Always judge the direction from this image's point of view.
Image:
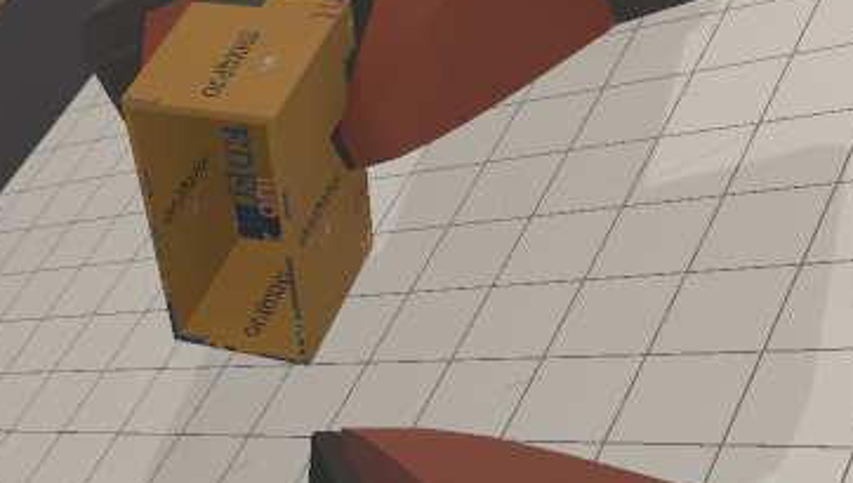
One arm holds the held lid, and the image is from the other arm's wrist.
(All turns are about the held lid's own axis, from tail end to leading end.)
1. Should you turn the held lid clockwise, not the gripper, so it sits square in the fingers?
No
